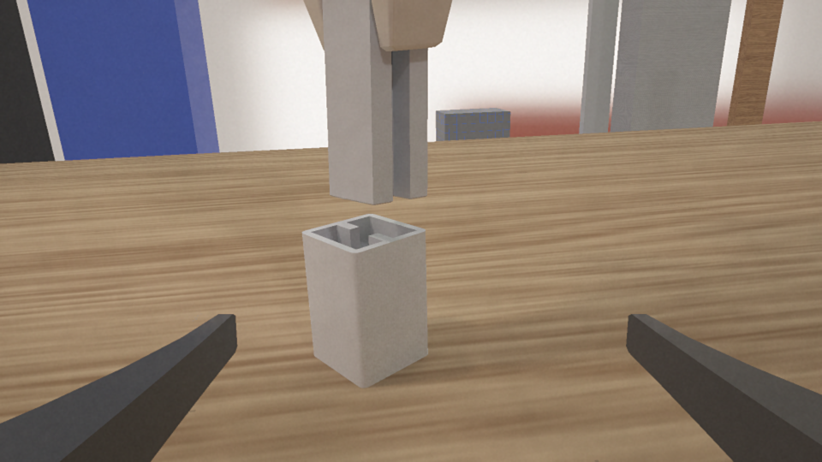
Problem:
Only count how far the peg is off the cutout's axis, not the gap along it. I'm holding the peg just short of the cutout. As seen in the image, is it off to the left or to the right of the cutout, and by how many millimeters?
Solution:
To the right, 4.0 mm
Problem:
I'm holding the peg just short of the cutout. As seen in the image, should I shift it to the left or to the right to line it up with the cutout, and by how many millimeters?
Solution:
To the left, 4.0 mm
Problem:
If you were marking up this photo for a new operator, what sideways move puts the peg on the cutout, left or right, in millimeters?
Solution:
Left, 4.0 mm
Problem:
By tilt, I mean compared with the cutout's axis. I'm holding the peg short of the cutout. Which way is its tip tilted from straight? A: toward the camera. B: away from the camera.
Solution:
A
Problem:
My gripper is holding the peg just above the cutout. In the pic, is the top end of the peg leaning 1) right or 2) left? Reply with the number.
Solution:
1
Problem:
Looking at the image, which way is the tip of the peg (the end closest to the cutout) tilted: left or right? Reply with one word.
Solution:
left
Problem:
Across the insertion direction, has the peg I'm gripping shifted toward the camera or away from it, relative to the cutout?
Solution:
It has shifted toward the camera.
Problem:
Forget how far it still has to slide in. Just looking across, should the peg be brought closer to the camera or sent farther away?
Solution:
farther away
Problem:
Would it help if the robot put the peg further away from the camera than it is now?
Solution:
Yes
